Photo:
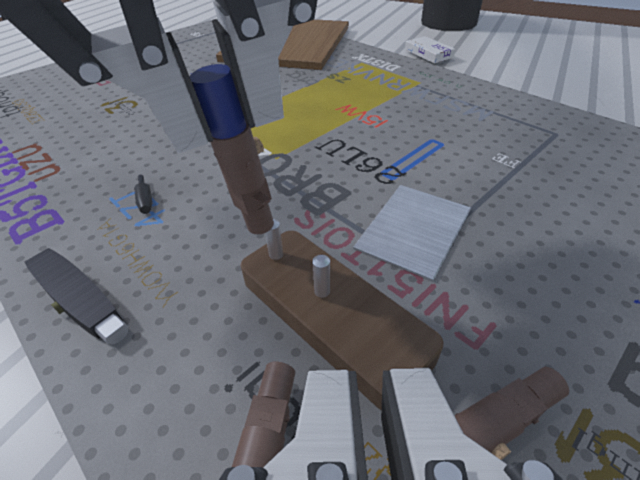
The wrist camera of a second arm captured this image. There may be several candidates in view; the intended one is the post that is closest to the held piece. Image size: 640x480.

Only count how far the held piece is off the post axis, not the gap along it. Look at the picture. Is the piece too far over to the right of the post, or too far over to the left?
left
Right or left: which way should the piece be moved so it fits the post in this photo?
right
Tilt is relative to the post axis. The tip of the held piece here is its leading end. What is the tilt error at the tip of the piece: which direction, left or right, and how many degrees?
Right, 6.2°
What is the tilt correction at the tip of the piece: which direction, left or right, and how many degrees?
Left, 6.2°
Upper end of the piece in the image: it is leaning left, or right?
left
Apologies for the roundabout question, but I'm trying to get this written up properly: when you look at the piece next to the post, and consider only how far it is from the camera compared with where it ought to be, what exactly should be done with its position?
Move it farther from the camera
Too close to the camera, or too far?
Too close.
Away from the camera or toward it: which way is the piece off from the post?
toward
